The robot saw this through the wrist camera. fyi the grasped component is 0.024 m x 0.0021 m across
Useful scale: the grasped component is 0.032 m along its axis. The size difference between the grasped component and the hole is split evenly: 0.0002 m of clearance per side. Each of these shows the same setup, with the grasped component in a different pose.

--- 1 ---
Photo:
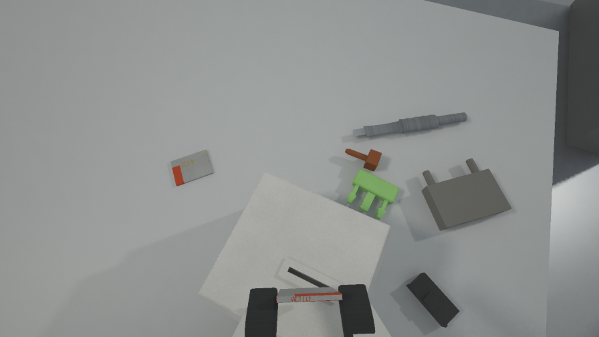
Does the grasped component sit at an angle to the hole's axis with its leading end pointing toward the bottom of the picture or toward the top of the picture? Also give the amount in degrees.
5.1° up
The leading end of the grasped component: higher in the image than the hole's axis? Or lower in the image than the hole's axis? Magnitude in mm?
4.8 mm lower
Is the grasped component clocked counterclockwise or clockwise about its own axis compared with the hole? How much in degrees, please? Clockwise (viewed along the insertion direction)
27.1° counterclockwise
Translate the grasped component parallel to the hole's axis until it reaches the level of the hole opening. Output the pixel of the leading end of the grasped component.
[305, 290]
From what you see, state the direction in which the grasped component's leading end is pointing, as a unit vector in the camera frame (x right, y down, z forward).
[-0.02, 0.30, 0.95]

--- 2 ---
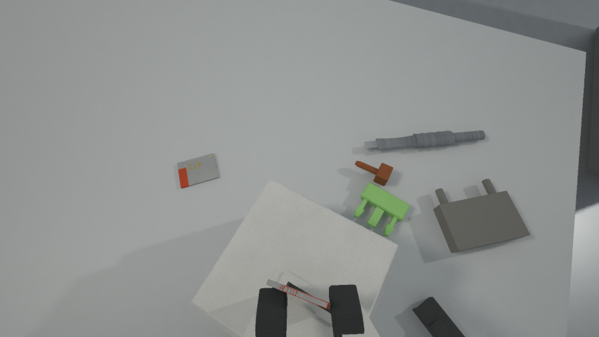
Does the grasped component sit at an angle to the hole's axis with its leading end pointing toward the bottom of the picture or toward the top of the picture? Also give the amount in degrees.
1.4° down
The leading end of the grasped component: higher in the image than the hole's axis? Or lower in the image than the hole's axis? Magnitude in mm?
0.1 mm lower
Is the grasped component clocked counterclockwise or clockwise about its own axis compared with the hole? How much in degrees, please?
8.9° counterclockwise
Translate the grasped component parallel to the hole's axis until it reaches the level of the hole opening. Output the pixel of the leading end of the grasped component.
[309, 297]
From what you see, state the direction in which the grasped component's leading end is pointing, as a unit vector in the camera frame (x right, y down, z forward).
[0.18, 0.44, 0.88]

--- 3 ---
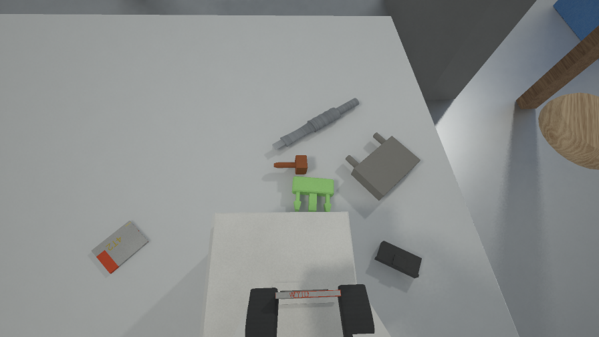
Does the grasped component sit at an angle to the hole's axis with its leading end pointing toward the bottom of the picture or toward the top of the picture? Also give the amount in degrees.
3.4° up
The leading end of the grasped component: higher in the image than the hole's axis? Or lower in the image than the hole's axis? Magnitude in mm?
2.3 mm lower
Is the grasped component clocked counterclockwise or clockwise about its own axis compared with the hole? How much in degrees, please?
0.0°
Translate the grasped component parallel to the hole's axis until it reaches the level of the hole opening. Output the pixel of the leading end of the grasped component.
[305, 297]
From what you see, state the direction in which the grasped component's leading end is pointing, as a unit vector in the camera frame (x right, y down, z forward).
[0.03, 0.41, 0.91]

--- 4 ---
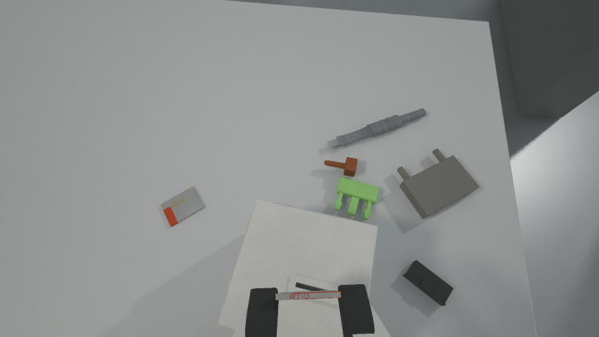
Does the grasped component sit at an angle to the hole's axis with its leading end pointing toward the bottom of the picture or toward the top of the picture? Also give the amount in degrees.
2.6° up
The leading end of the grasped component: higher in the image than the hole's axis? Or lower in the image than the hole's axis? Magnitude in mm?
2.4 mm lower
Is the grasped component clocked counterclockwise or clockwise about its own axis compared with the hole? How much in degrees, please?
15.5° counterclockwise
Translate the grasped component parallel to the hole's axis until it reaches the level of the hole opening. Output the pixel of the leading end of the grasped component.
[308, 294]
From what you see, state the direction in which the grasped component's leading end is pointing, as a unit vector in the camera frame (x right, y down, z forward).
[0.02, 0.37, 0.93]

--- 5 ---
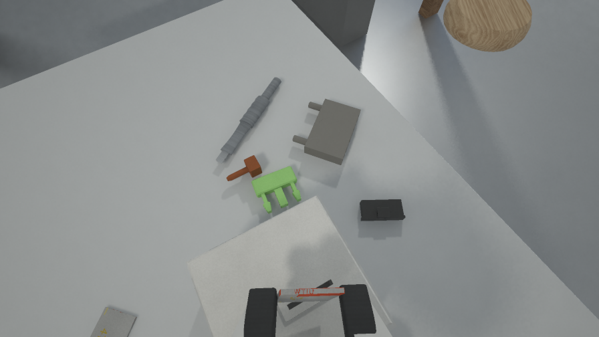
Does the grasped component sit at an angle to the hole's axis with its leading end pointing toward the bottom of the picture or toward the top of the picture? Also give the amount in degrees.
3.7° down
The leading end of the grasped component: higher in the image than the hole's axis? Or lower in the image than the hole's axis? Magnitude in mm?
2.4 mm lower
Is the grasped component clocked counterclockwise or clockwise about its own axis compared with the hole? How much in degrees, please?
26.3° clockwise
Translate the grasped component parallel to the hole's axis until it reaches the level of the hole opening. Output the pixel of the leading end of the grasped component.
[301, 299]
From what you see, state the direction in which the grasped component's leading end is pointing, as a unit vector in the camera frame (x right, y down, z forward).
[-0.12, 0.48, 0.87]

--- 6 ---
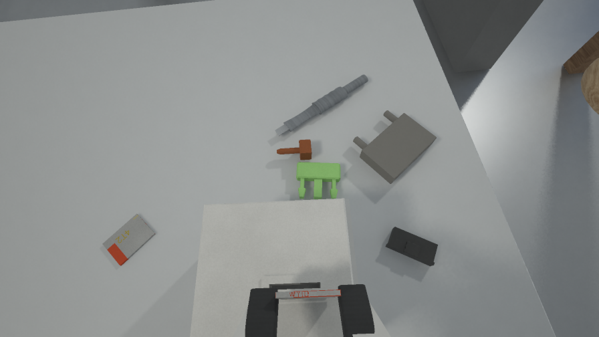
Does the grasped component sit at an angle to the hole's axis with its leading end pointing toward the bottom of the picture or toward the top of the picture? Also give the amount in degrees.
0.0°
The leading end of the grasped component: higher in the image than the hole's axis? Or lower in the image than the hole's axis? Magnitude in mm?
4.4 mm lower
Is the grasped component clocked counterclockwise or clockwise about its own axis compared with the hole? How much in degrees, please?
0.0°
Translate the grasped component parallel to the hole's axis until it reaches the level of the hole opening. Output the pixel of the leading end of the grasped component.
[308, 296]
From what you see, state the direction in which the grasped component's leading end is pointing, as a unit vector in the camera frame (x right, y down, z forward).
[0.03, 0.42, 0.91]

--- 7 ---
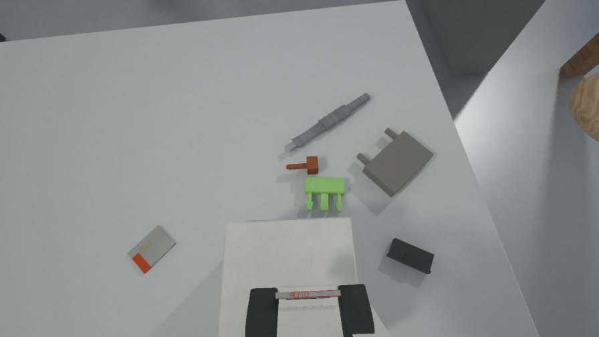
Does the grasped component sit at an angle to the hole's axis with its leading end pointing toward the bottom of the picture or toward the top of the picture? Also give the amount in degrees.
0.0°
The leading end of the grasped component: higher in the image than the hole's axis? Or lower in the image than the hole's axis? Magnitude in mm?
0.0 mm
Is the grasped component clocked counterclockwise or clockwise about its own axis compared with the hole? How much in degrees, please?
0.0°
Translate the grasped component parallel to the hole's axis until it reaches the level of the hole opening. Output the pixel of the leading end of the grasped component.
[308, 296]
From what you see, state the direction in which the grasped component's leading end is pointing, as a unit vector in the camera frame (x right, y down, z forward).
[0.03, 0.41, 0.91]

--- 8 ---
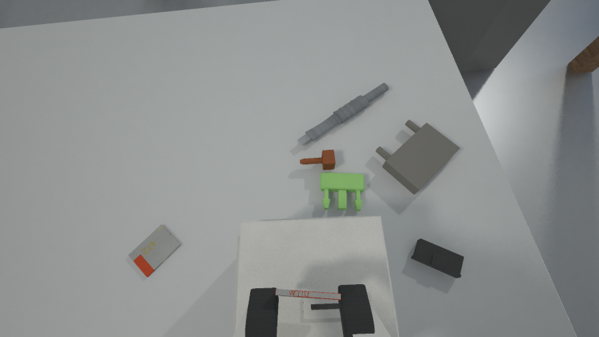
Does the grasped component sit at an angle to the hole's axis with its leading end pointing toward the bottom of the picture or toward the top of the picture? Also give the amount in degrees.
0.2° down
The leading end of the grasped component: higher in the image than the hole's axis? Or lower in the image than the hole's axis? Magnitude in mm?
4.5 mm higher
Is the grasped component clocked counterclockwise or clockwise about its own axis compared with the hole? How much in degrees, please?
6.0° clockwise
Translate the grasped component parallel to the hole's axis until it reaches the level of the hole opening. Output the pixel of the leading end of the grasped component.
[308, 295]
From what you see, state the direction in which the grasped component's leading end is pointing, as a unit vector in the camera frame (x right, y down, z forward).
[0.03, 0.41, 0.91]
